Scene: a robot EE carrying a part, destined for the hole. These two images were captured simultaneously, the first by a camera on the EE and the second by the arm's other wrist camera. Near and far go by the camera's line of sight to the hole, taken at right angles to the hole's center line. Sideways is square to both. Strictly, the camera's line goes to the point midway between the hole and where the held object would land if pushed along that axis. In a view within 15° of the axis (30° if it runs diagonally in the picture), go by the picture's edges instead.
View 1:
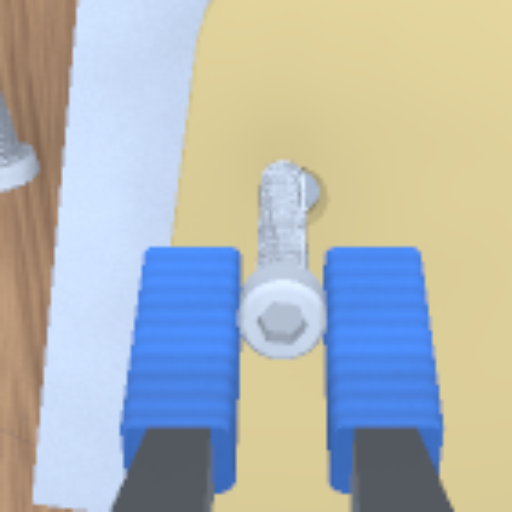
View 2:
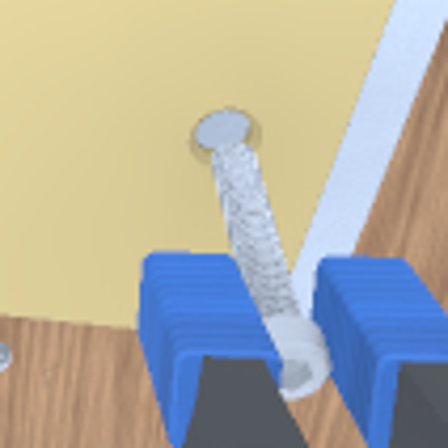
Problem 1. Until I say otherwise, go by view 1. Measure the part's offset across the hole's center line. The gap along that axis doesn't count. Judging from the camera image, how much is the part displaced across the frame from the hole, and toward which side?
1.5 mm toward the left
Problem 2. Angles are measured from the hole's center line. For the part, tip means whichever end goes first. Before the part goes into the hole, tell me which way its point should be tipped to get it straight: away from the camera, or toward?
Toward
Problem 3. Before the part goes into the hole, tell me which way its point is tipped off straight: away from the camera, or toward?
Away
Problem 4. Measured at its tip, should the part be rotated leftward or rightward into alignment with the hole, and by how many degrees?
Rightward, 2°
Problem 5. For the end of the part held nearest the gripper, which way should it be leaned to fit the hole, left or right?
left
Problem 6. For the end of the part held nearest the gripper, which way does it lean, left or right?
right
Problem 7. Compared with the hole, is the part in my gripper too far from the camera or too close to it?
It's too close to the camera.
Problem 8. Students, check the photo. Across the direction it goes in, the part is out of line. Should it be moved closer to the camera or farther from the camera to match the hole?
Farther
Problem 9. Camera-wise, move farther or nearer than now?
Farther
